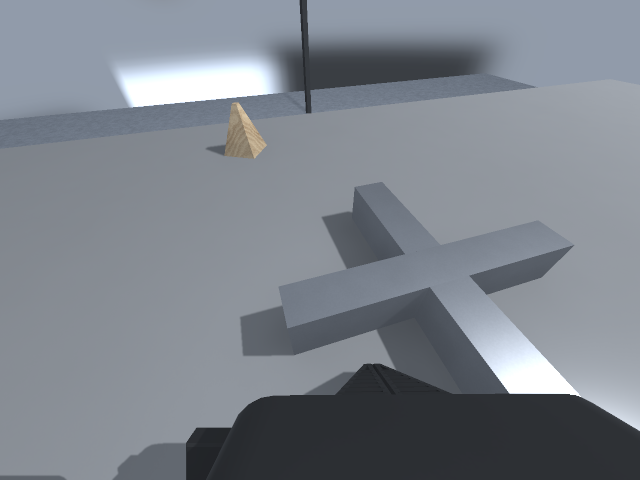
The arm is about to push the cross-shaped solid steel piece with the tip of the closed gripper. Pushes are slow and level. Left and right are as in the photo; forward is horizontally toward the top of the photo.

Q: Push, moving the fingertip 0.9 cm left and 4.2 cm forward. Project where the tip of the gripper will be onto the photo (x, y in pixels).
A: (345, 294)

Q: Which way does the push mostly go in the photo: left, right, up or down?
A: up

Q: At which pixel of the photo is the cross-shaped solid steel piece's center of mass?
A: (427, 281)

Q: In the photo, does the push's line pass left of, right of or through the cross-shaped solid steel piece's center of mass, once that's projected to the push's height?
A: Left of it

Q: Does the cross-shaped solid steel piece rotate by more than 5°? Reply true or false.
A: true
